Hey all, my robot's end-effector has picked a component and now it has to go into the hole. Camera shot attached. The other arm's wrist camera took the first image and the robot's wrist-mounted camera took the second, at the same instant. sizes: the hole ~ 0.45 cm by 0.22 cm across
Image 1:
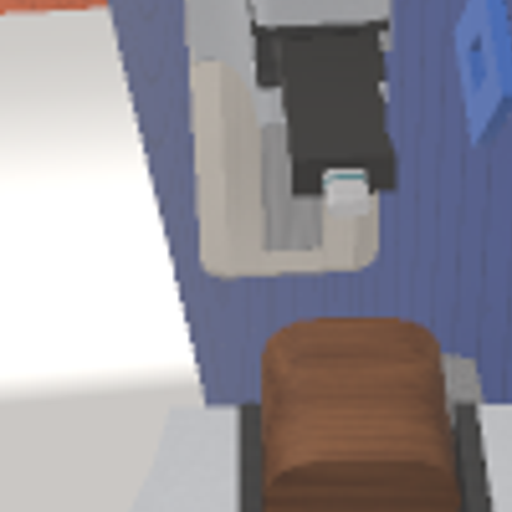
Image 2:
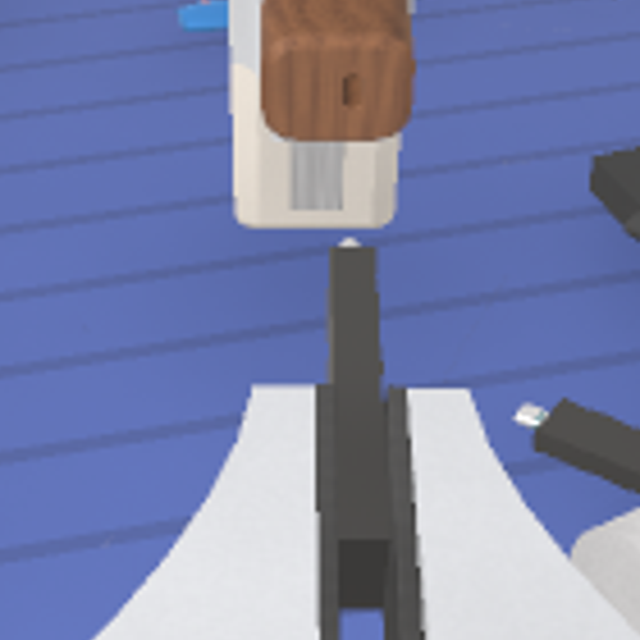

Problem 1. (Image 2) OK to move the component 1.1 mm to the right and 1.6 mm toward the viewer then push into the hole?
Not yet. Tilt the component's tail end 3° away from the viewer, pivoting on its leading end. Then make that move, and push it straight in.

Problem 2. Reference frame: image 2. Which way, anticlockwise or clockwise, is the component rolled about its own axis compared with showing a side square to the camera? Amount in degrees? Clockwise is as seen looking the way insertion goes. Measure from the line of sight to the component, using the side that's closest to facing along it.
Can't tell exactly from this view: probably between 24° clockwise and 11° anticlockwise. I'd look again from closer, or from another side.

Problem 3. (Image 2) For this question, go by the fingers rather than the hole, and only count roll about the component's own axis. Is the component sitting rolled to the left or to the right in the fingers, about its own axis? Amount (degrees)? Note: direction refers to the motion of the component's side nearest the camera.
Unclear from this view: somewhere between 21° left and 7° right. A closer look or another angle would help.
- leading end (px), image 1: (349, 209)
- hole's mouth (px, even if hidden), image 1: (342, 400)
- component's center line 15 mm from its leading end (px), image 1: (334, 115)
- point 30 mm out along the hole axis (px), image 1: (328, 182)
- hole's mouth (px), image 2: (352, 91)
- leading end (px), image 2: (349, 254)
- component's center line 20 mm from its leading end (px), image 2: (354, 393)
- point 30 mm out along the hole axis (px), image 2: (362, 279)
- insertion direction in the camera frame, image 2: [0.00, -0.73, 0.69]
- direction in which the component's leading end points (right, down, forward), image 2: [0.01, -0.69, 0.72]
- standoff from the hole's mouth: 24.6 mm
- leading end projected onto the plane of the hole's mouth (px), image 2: (342, 103)
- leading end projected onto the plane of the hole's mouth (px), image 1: (363, 391)
